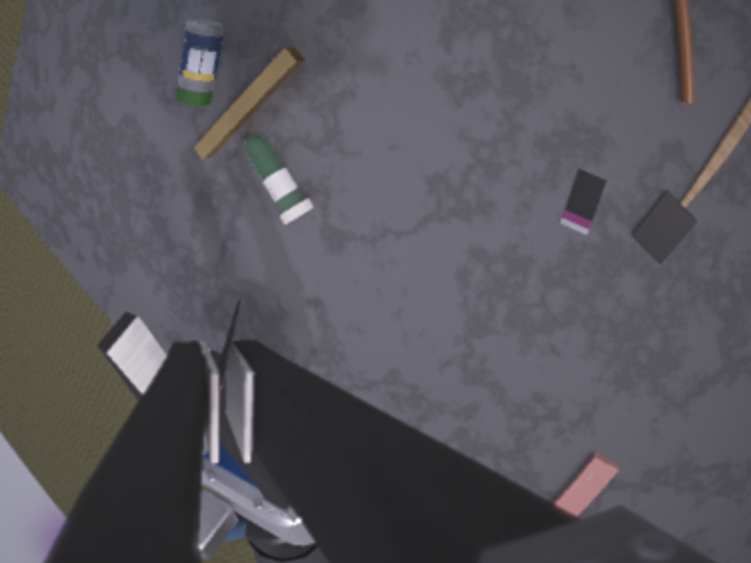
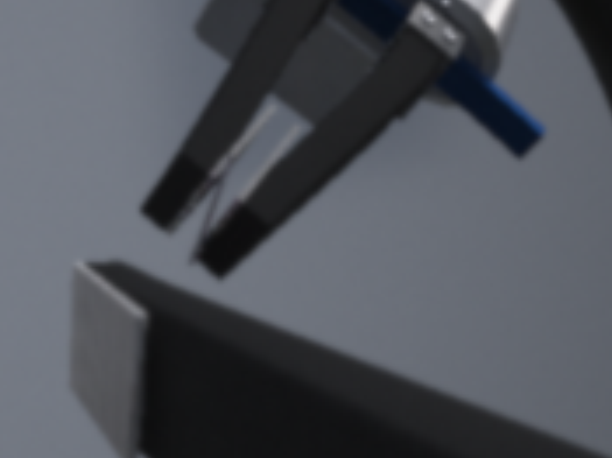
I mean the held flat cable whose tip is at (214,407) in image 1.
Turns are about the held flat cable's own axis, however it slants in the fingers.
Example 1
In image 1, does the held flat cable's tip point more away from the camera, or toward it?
Away
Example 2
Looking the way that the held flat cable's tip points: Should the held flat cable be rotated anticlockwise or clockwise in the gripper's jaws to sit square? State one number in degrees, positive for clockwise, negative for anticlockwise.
-19
